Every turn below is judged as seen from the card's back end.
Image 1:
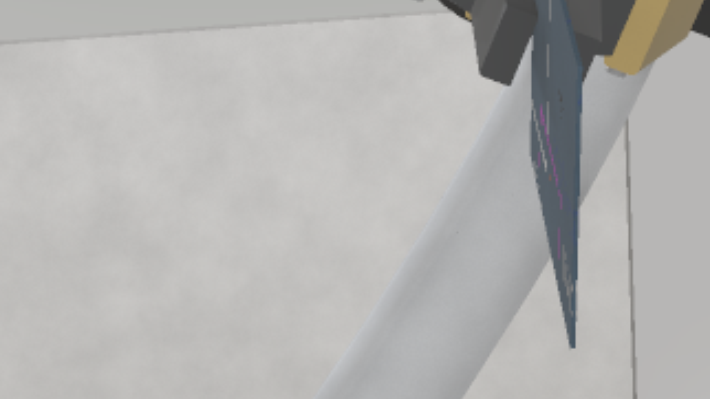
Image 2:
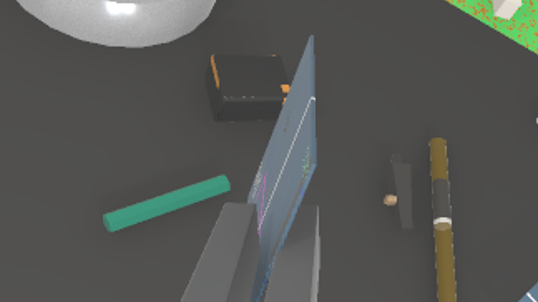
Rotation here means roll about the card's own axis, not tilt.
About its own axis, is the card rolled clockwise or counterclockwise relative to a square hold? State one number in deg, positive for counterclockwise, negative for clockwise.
-21.6
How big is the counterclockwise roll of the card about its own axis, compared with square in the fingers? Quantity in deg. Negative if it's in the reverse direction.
-21.6
